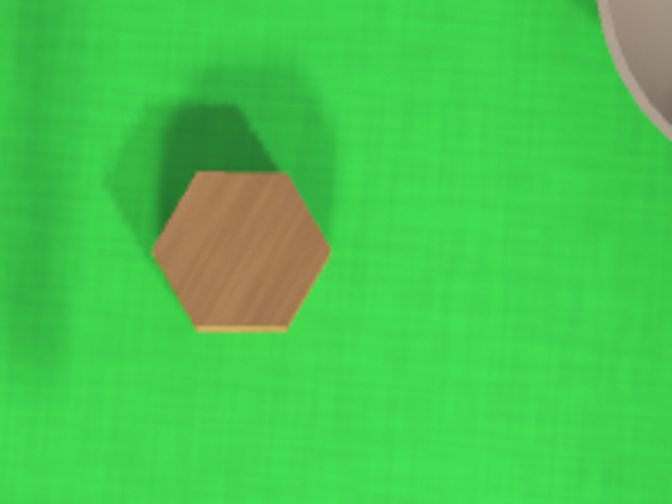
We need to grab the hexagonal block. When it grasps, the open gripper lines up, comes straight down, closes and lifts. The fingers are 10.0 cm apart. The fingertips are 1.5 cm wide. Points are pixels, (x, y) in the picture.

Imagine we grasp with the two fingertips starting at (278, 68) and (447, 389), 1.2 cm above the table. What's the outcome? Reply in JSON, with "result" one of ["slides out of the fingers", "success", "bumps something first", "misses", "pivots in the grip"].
{"result": "misses"}
